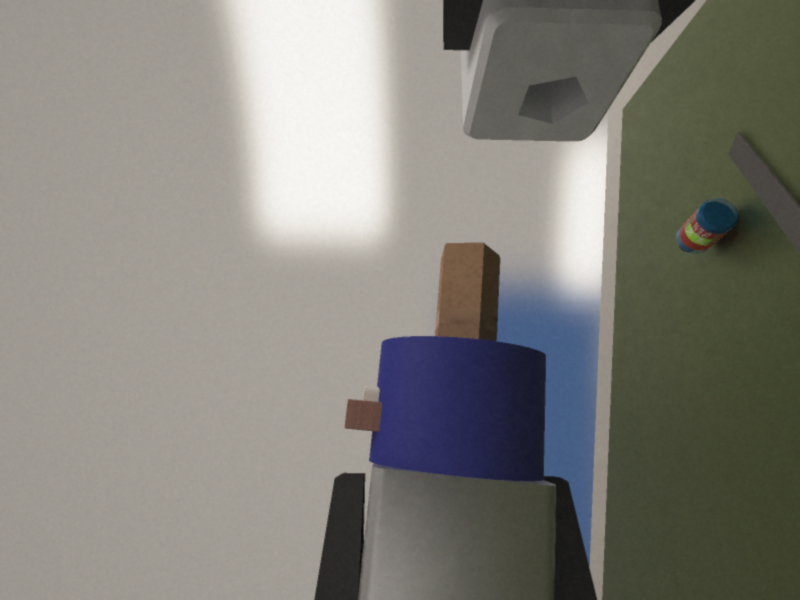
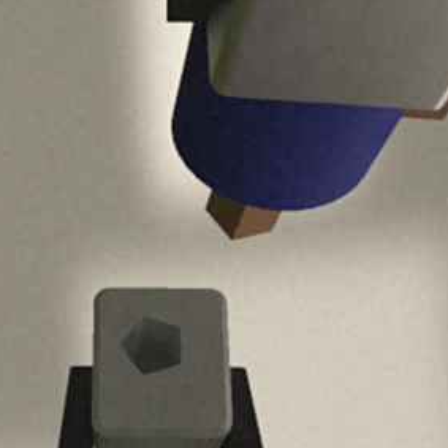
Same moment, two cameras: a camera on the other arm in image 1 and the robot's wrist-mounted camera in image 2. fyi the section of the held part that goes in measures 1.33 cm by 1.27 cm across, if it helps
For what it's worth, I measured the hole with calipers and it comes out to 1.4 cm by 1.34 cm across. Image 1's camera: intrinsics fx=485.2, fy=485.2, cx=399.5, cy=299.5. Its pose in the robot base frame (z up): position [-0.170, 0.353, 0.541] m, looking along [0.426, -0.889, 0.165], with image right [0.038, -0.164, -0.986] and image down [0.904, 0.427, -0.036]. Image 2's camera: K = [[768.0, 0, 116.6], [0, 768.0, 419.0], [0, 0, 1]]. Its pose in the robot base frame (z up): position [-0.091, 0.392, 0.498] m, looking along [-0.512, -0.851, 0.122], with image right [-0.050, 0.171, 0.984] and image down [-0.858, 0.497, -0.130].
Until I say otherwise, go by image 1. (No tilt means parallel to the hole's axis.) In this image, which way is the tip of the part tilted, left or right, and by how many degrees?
Right, 5 degrees
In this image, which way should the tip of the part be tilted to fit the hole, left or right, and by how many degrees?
Left, 5 degrees
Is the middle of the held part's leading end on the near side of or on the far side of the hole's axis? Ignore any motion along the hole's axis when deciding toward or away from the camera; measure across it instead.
Far side
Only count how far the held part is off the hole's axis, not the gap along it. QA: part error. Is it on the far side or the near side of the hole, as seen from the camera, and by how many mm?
Far side, 12 mm
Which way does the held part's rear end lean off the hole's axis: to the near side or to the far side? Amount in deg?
Far side, 1 deg
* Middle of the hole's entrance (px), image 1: (552, 101)
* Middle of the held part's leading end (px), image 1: (468, 251)
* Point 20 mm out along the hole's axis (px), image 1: (560, 188)
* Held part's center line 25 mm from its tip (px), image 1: (461, 365)
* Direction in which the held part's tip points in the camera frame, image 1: [0.10, -0.96, 0.25]
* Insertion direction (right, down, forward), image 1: [0.02, -0.95, 0.30]
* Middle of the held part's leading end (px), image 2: (240, 212)
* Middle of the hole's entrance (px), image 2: (153, 345)
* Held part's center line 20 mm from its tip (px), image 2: (269, 142)
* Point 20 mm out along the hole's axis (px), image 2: (159, 305)
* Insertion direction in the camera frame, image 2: [-0.01, 0.29, 0.96]
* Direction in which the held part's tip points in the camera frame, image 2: [-0.09, 0.33, 0.94]
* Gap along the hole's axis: 26 mm
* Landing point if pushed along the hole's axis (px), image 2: (220, 277)
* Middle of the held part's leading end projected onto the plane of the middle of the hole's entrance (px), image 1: (465, 148)
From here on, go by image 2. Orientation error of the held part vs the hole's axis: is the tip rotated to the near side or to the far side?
Near side
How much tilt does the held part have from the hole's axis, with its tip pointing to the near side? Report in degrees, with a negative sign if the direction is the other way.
4
